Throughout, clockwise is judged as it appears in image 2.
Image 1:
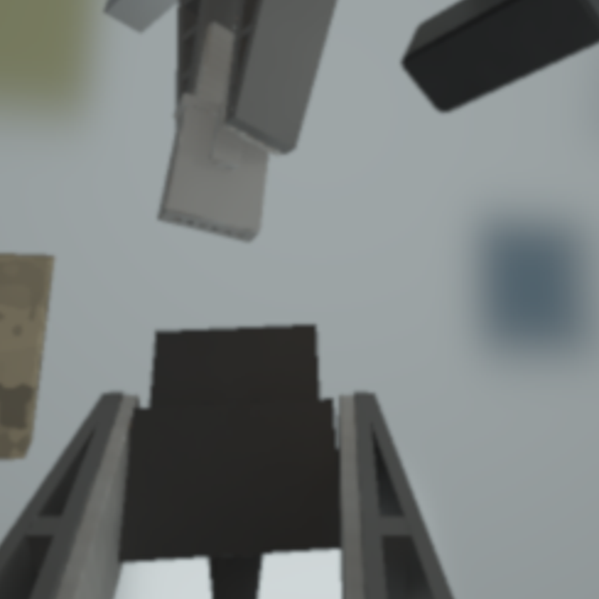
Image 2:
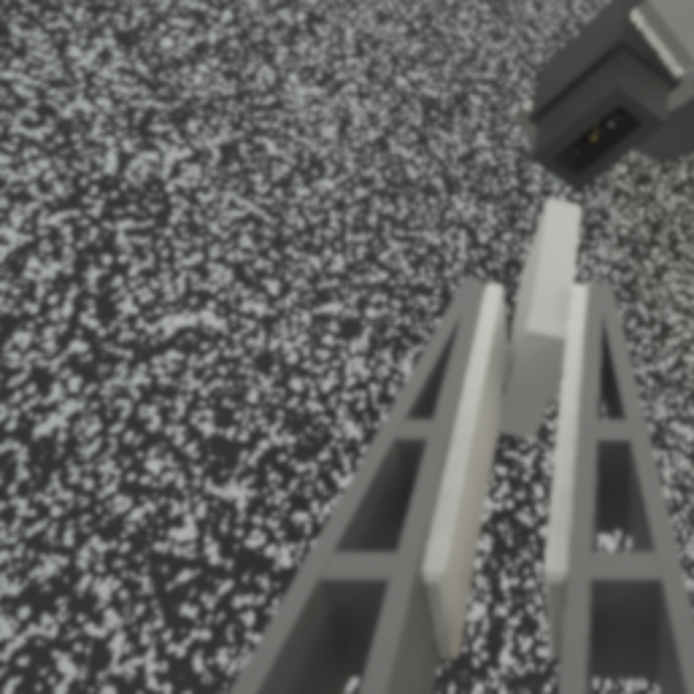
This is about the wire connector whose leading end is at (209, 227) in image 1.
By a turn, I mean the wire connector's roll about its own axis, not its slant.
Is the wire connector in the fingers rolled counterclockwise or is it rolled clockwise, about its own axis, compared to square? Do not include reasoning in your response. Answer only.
clockwise
